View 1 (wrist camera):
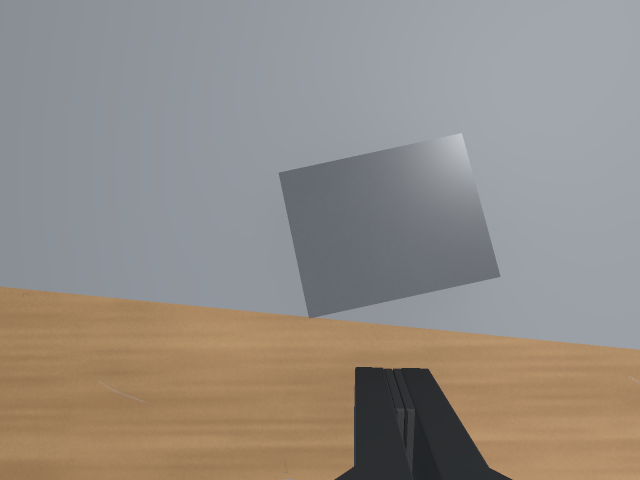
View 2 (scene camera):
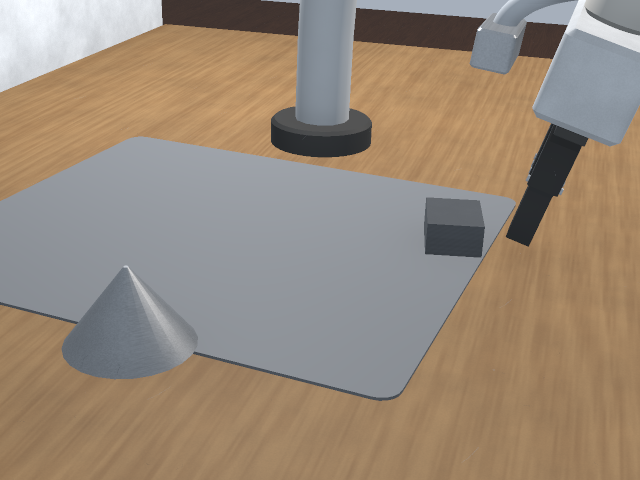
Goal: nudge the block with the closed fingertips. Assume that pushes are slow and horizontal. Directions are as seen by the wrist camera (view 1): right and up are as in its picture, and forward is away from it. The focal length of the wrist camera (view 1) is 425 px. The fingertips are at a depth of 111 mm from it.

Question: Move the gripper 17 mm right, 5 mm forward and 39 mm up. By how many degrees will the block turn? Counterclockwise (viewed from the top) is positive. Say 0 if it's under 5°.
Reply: 32
